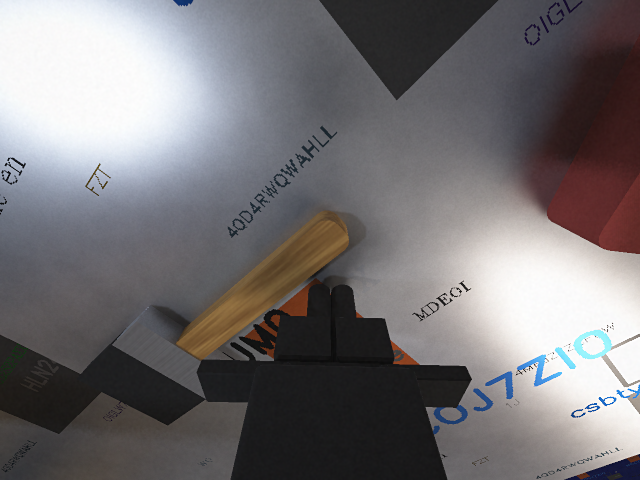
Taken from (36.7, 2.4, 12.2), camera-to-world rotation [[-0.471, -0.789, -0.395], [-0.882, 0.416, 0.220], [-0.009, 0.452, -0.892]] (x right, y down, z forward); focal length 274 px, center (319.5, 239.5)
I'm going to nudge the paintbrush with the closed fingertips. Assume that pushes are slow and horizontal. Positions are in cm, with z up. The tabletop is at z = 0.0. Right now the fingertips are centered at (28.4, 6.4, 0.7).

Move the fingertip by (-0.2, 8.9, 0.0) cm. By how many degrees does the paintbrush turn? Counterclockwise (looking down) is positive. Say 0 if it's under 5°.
0

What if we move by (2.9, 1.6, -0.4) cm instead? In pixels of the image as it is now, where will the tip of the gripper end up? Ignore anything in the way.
(275, 264)

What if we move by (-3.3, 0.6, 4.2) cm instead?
(354, 417)

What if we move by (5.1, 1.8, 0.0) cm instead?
(246, 235)

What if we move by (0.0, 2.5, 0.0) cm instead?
(288, 315)
